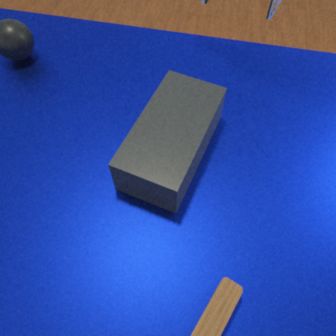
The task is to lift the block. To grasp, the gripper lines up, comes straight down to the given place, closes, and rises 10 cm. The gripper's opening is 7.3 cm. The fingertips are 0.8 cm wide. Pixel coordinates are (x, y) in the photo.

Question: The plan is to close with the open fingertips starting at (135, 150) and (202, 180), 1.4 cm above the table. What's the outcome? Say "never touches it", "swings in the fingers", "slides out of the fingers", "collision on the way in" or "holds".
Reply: collision on the way in
